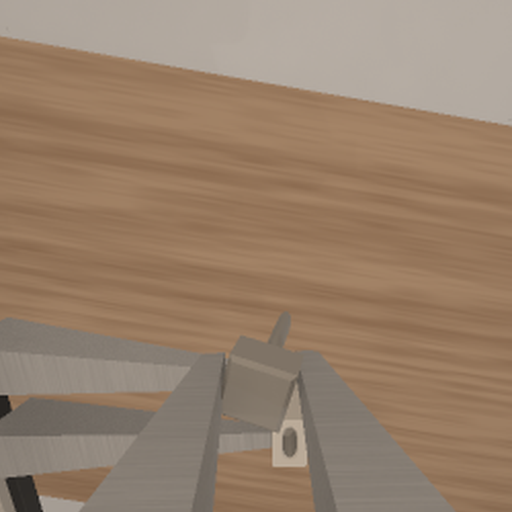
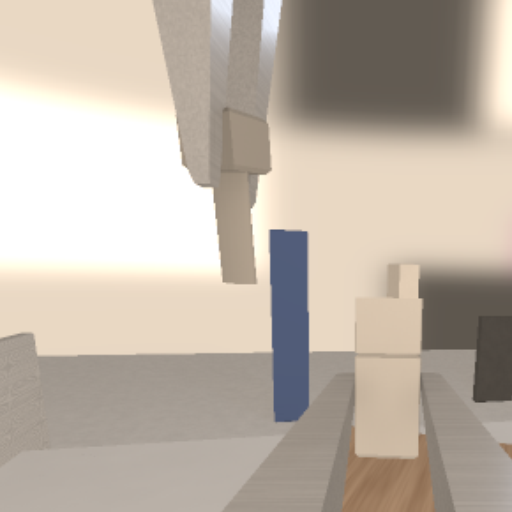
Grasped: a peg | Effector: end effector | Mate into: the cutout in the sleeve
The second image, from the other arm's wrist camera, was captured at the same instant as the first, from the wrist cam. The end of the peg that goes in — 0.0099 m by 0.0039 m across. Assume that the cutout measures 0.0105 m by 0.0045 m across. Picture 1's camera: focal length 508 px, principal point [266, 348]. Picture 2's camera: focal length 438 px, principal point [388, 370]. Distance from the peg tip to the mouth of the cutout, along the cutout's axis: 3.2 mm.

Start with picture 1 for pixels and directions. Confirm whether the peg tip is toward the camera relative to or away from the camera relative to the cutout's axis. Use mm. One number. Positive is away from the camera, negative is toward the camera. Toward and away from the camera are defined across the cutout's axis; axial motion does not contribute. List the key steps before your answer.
Picture 1: leading end at [282, 328], cutout at [289, 444]
Picture 2: leading end at [239, 282], cutout at [389, 298]
Let g be the gap along the axis, d the offset away from picture 1's camera, and s the offset to the right in picture 1
s ≈ 1.8 mm
In picture 1 it looks -29.8 mm out along the axis: 0.55 g + 0.83 d - 0.01 s = -29.8
In picture 2 it looks 3.2 mm out along the axis: 1.0 g - 0.02 s = 3.2
Solving: g = 3.2 mm, d = -38.0 mm
So: -38.0
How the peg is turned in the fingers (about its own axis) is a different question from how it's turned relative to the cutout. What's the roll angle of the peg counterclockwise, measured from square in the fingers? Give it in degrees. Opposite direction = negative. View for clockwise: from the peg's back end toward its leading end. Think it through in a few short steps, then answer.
Across its leading end, its midline runs from [275, 326] to [289, 330]
Square in the fingers, that would run from [274, 328] to [289, 328]
So it's rolled about 16° clockwise
So: -16
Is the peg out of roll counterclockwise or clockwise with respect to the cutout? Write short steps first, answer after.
Across its leading end, its midline runs from [275, 326] to [289, 330]
Matched to the cutout, that would run from [274, 328] to [289, 328]
So it's rolled about 16° clockwise
So: Clockwise
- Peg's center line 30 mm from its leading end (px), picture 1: [260, 380]
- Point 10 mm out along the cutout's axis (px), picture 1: [292, 464]
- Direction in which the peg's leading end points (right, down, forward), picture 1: [0.18, -0.40, 0.90]
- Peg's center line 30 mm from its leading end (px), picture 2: [227, 150]
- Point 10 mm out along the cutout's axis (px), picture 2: [390, 257]
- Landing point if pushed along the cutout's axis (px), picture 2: [240, 295]
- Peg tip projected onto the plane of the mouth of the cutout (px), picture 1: [281, 324]
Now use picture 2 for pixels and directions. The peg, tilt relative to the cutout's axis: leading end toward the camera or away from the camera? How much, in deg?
Away, 11°
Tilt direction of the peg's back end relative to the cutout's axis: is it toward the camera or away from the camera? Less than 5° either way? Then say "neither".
Toward
